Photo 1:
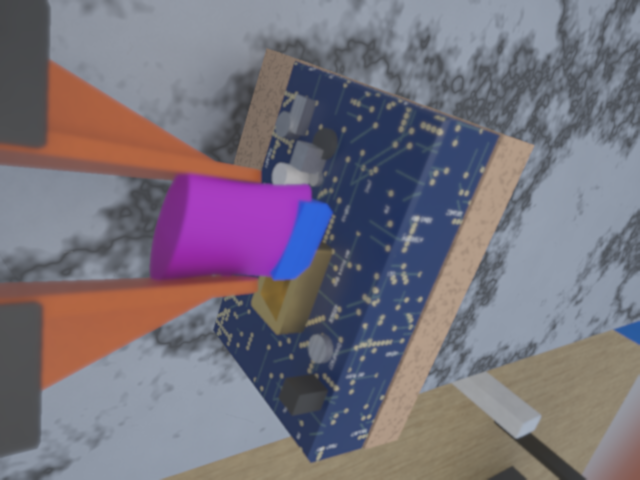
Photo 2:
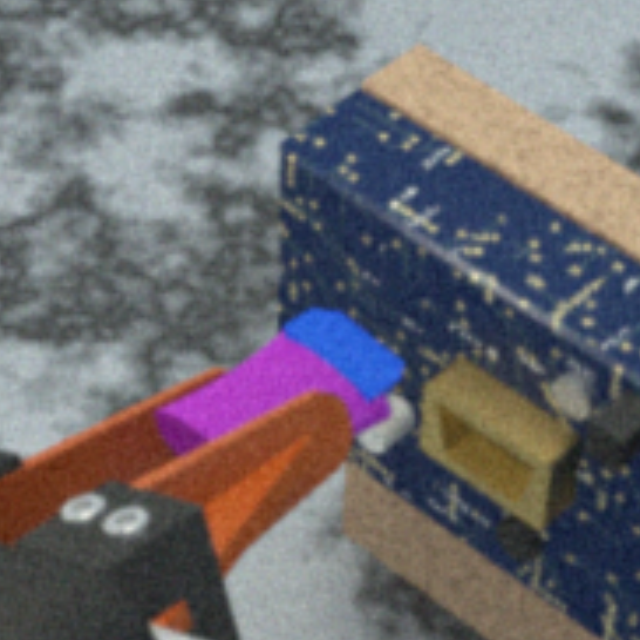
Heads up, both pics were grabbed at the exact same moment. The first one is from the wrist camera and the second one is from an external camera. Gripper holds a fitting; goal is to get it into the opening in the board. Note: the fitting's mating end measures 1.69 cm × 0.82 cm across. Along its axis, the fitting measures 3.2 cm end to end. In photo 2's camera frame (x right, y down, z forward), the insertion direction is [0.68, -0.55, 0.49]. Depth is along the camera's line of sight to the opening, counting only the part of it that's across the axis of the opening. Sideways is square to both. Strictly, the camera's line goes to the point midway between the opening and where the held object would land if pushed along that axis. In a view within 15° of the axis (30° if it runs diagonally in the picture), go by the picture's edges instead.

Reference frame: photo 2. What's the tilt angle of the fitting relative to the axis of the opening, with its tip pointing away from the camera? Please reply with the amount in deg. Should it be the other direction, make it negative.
5

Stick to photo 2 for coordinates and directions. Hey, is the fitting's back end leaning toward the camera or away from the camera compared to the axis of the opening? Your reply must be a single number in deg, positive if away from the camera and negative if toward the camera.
-5

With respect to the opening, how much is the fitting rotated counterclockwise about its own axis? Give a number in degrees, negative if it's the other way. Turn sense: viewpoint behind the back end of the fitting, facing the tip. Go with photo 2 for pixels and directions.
-5
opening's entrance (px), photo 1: (277, 278)
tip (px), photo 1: (311, 232)
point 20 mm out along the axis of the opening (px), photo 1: (201, 277)
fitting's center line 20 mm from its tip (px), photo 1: (230, 230)
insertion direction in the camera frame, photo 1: [0.77, 0.06, 0.64]
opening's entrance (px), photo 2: (483, 457)
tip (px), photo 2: (368, 352)
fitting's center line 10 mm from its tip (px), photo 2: (319, 384)
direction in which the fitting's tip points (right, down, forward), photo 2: [0.67, -0.48, 0.57]
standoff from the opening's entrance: 5.5 mm
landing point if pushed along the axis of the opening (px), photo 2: (394, 332)
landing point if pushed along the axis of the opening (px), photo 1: (331, 233)
